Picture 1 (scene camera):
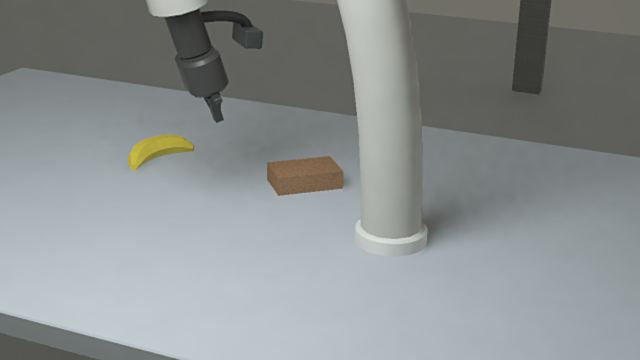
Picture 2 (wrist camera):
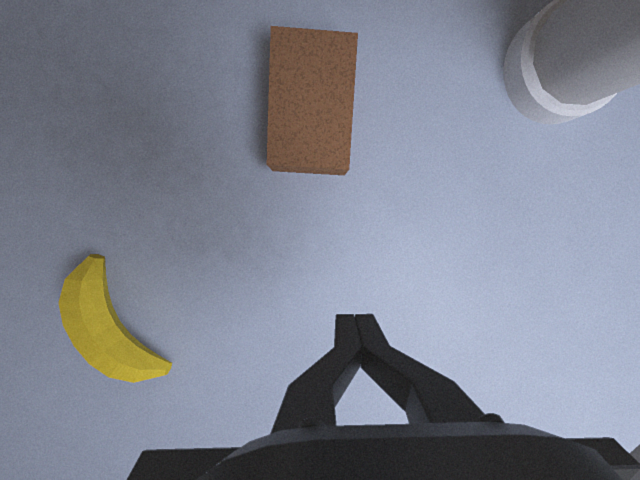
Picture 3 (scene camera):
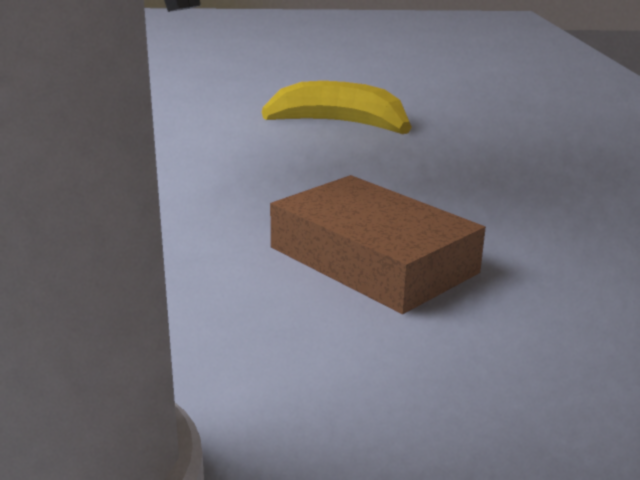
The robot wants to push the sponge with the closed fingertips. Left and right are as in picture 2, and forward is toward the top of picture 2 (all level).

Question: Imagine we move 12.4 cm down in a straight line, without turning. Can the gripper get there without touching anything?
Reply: No
